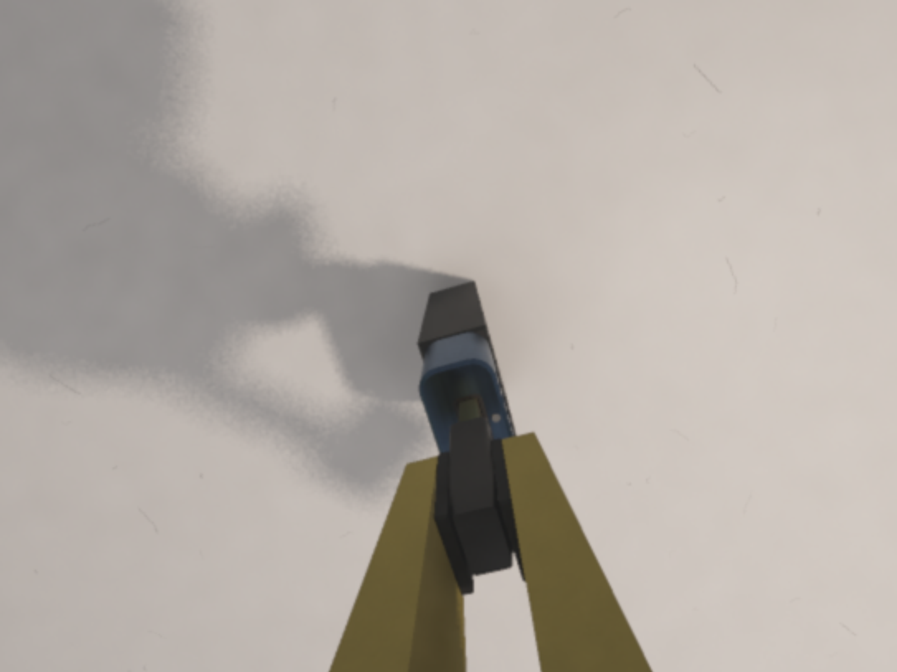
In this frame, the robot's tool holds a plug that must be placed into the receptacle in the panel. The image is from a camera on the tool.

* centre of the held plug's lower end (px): (474, 421)
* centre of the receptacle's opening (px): (473, 422)
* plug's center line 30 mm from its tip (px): (480, 501)
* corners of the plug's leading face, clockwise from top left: (458, 402), (476, 397), (489, 441), (471, 445)
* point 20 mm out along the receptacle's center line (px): (478, 470)
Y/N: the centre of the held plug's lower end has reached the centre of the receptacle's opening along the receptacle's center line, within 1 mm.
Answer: yes
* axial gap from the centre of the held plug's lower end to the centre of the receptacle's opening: 0.2 mm
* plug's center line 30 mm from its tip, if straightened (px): (481, 502)
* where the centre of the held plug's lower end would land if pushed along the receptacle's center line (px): (474, 421)
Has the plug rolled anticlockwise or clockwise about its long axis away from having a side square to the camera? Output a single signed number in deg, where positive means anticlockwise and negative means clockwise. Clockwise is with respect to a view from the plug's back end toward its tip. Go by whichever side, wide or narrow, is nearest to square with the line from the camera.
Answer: 11
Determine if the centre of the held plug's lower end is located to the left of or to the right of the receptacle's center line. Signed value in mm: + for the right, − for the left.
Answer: 0.1
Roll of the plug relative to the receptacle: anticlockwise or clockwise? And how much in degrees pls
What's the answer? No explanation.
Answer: 0°
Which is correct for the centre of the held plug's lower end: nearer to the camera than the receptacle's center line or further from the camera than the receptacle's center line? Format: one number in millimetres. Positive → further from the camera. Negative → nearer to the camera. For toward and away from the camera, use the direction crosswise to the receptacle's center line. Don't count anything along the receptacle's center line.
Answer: -0.4
